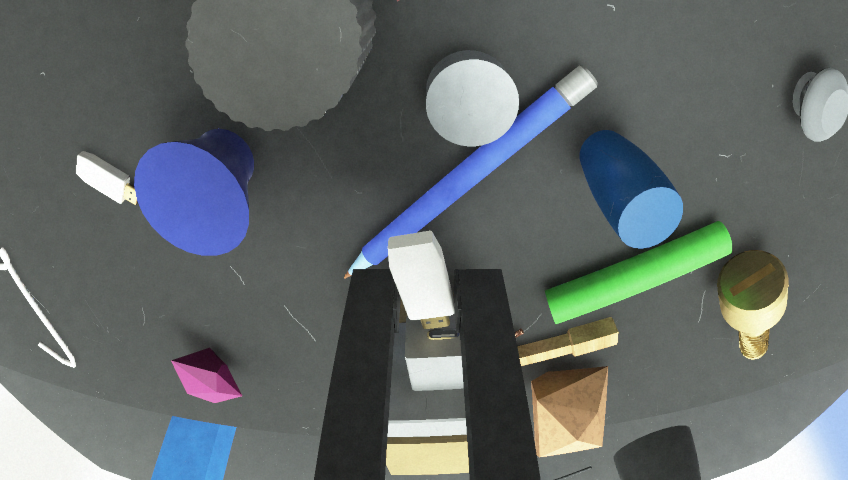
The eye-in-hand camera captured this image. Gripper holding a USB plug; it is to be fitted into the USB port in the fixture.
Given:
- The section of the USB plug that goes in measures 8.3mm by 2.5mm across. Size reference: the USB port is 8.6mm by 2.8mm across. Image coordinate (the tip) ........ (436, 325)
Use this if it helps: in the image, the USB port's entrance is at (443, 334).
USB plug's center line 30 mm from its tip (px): (414, 253)
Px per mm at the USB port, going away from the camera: 2.6
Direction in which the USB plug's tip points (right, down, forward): [0.19, 0.74, 0.64]
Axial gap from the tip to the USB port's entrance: 2.6 mm
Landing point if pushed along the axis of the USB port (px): (437, 330)
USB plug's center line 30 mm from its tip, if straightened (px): (428, 247)
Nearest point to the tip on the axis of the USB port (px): (442, 328)
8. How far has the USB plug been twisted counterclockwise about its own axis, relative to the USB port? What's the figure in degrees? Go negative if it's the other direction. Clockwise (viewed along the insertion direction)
0
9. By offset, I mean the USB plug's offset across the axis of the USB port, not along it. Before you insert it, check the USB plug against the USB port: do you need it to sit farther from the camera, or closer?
Closer
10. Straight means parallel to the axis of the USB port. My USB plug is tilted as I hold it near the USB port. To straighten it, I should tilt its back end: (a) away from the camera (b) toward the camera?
a
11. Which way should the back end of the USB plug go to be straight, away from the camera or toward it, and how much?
Away from the camera, 3 degrees.
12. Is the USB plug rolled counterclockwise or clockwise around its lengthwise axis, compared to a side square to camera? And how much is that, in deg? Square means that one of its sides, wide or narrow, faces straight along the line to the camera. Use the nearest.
Clockwise, 13°
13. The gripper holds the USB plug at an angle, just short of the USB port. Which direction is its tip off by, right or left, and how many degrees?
Right, 7 degrees
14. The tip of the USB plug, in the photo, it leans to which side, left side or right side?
right
